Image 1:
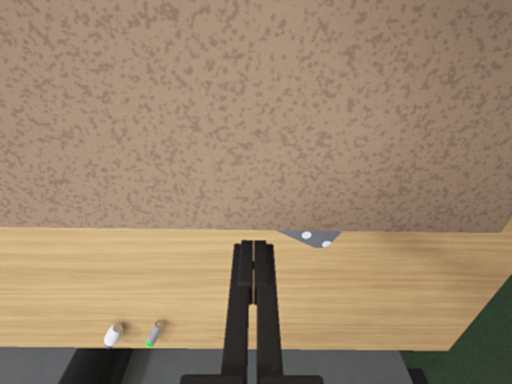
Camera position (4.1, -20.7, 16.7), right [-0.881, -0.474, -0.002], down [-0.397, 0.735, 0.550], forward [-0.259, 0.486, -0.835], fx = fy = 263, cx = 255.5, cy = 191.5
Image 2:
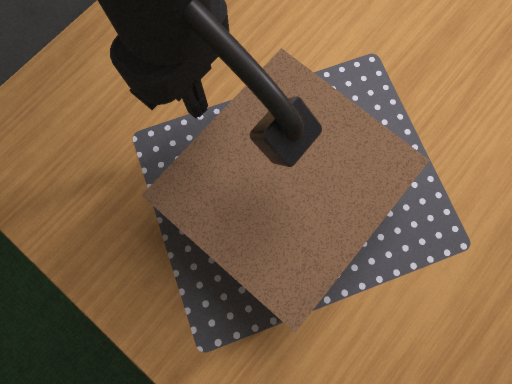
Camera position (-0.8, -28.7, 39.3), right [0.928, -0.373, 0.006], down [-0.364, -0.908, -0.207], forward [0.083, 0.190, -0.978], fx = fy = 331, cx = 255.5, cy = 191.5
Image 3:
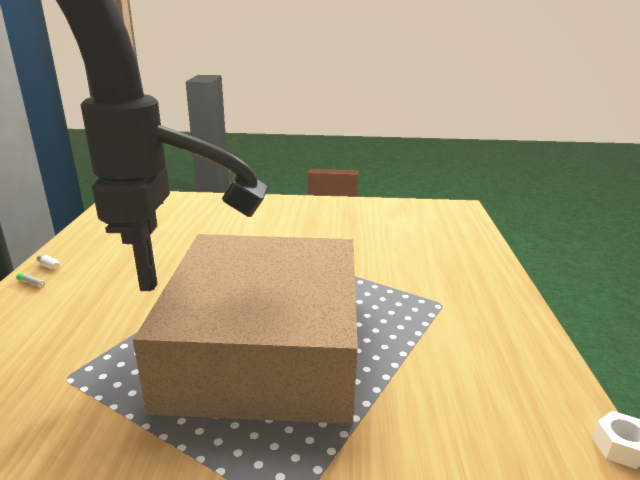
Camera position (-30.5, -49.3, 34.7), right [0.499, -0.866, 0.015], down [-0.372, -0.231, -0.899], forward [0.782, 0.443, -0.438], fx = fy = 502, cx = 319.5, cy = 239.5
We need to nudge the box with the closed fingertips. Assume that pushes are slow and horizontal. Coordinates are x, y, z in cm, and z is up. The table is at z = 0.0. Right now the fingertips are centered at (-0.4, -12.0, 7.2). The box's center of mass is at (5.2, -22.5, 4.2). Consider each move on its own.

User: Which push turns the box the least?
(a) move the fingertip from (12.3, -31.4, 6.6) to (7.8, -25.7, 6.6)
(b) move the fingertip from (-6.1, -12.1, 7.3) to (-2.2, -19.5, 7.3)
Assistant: (a)

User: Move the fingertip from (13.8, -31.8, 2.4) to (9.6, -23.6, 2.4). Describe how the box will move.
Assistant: It slides, and turns counterclockwise by about 5° (seen from above).

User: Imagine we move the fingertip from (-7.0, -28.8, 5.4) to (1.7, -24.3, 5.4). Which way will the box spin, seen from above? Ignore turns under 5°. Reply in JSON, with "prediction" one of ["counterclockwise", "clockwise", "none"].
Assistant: {"prediction": "none"}

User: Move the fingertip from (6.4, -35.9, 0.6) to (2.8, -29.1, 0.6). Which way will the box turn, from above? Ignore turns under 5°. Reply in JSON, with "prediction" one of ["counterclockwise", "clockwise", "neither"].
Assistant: {"prediction": "clockwise"}

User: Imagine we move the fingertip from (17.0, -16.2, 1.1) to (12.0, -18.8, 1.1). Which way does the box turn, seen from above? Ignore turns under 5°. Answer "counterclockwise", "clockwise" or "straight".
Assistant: straight

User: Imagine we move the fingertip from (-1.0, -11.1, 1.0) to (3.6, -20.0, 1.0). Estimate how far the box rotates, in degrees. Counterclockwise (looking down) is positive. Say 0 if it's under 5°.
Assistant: 0
